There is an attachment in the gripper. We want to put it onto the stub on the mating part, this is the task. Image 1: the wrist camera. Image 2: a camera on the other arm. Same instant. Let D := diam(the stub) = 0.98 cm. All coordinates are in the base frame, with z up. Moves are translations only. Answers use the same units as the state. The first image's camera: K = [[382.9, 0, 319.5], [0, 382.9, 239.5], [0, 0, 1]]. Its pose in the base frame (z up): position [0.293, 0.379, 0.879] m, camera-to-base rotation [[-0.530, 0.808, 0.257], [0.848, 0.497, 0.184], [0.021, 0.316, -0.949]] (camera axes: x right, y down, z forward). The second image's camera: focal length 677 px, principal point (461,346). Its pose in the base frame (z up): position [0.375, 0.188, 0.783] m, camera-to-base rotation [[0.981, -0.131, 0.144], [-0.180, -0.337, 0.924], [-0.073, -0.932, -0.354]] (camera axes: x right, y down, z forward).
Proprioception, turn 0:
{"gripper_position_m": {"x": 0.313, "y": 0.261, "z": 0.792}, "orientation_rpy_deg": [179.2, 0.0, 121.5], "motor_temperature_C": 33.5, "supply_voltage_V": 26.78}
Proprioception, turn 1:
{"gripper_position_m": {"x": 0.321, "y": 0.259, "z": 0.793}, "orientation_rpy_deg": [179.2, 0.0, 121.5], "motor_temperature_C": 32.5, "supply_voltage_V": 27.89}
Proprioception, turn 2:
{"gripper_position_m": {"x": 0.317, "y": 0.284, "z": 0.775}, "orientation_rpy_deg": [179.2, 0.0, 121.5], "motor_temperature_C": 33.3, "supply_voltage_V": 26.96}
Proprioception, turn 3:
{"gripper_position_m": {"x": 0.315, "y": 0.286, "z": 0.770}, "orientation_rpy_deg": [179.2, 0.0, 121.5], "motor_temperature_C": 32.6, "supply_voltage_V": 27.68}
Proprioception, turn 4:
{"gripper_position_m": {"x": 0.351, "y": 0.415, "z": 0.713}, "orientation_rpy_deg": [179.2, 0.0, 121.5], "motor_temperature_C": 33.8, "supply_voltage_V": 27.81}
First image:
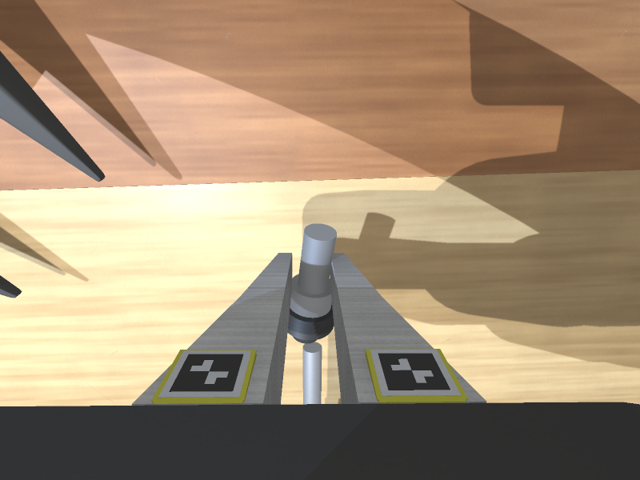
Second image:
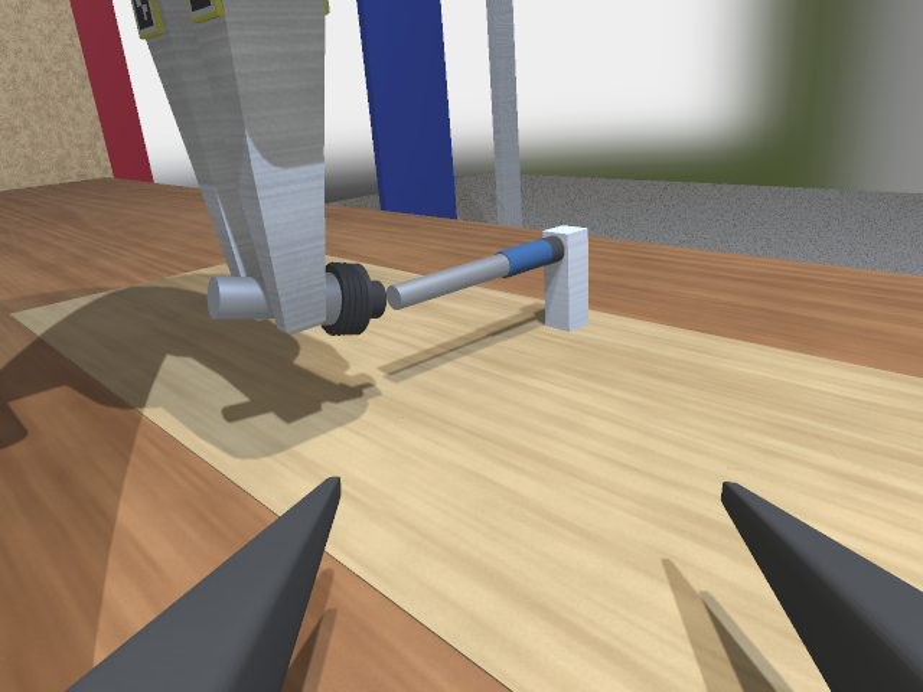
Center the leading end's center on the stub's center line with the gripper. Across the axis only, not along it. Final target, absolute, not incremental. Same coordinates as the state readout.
{"x": 0.349, "y": 0.418, "z": 0.711}
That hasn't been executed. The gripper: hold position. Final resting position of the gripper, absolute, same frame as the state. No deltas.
{"x": 0.351, "y": 0.415, "z": 0.713}
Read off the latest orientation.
[179.2, 0.0, 121.5]
